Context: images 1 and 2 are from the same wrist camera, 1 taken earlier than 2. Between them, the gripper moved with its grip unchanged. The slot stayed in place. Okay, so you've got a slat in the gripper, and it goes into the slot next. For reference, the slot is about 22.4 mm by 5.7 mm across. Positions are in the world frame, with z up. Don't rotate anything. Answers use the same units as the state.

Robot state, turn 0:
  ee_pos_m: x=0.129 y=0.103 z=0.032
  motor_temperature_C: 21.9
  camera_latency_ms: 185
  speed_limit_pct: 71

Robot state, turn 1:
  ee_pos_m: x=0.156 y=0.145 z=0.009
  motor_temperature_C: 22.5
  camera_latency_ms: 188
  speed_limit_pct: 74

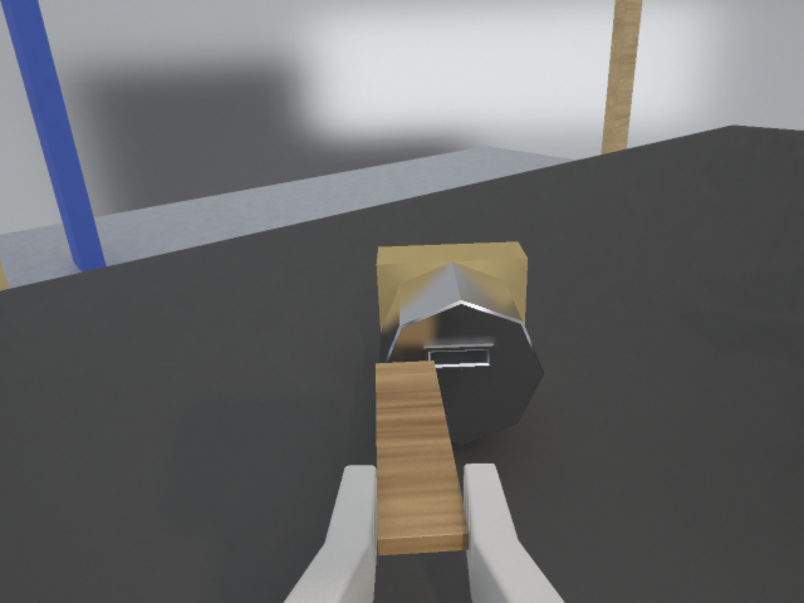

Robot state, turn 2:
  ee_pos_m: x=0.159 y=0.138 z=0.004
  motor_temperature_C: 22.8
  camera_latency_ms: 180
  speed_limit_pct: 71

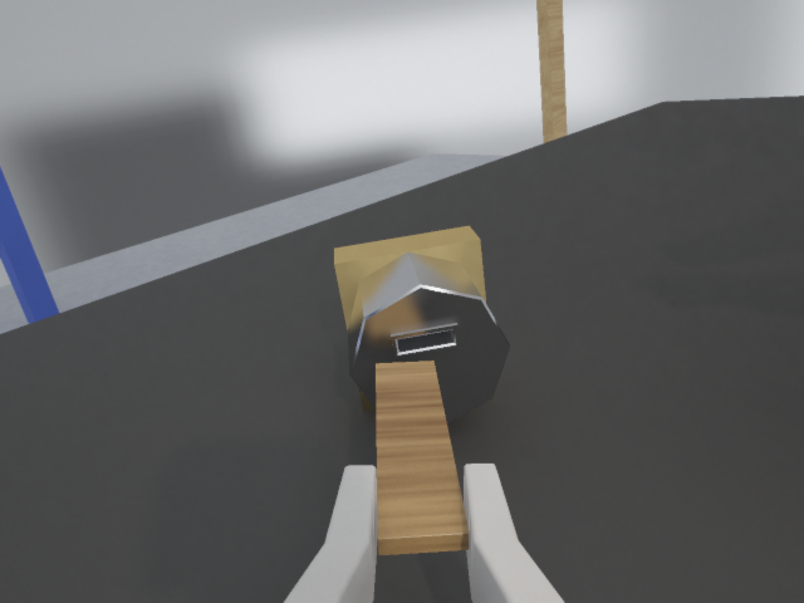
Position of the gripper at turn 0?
x=0.129 y=0.103 z=0.032
